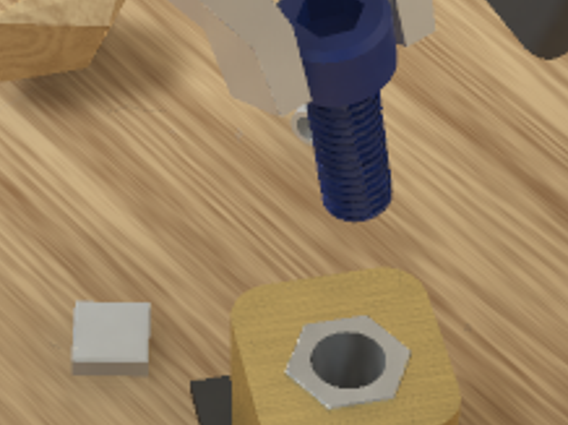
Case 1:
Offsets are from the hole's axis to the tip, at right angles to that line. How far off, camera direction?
5 mm too far from the camera.

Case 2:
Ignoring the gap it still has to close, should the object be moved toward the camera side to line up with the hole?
Yes

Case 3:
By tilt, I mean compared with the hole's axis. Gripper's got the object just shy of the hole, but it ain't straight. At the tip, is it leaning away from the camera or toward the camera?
Away

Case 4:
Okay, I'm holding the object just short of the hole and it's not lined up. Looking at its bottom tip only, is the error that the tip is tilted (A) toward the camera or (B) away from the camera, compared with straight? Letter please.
B

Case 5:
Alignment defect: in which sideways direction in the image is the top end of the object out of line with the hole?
Left

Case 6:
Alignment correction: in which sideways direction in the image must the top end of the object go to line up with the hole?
Right
